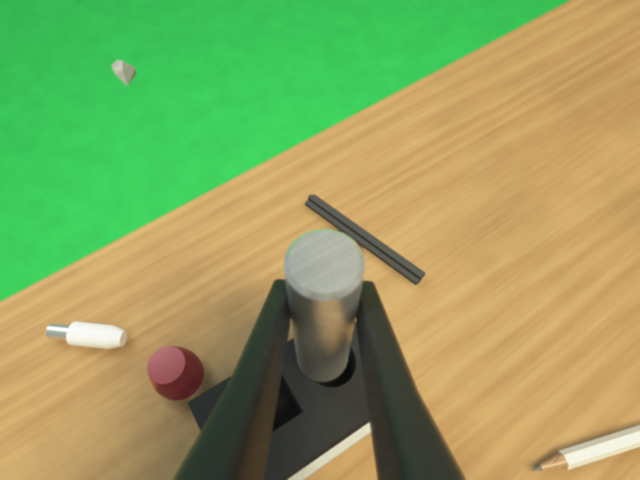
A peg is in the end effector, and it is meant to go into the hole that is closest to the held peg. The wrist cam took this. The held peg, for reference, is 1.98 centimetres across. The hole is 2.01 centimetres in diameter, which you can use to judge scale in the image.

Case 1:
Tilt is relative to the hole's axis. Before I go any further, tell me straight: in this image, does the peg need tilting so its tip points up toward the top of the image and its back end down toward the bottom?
Yes
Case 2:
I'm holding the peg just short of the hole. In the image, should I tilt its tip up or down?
Up
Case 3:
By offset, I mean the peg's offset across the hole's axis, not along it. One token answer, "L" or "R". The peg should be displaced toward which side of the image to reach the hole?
R
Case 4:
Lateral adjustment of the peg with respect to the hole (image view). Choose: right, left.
Right
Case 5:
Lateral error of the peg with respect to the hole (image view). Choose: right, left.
Left
